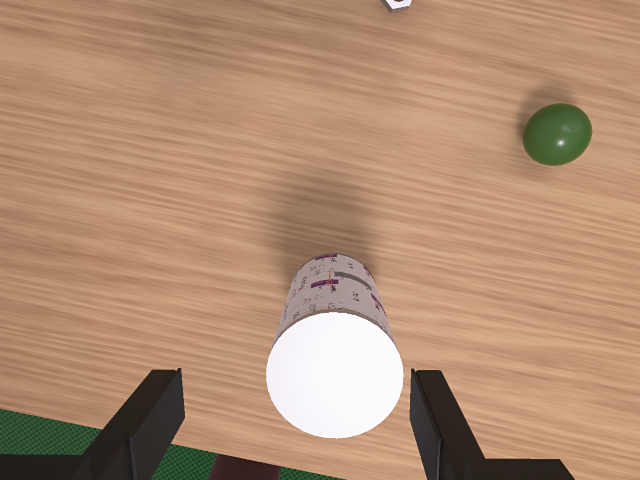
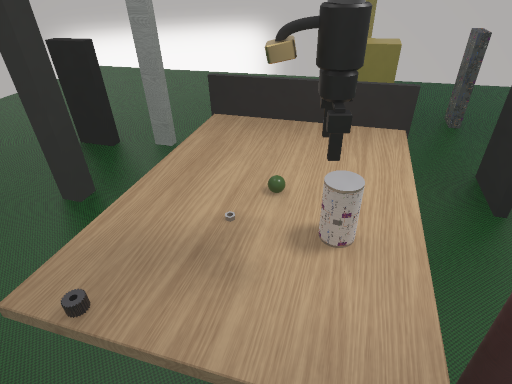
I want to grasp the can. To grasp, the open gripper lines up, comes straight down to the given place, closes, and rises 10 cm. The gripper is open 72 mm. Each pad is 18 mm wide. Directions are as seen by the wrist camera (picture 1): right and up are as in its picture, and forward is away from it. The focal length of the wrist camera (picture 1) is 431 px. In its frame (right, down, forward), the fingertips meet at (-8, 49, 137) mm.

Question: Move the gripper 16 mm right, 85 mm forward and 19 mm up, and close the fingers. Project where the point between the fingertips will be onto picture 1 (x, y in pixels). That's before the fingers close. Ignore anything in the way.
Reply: (335, 297)

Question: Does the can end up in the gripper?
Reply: No.

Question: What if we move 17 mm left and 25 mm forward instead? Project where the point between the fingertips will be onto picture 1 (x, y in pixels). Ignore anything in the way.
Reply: (253, 370)

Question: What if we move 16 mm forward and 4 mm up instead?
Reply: (298, 366)

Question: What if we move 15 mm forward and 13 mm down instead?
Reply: (298, 415)

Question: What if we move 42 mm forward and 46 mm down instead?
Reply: (301, 469)

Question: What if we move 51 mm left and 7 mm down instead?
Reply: (134, 415)

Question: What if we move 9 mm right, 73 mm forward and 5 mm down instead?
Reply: (322, 350)

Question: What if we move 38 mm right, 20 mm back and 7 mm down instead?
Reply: (432, 444)
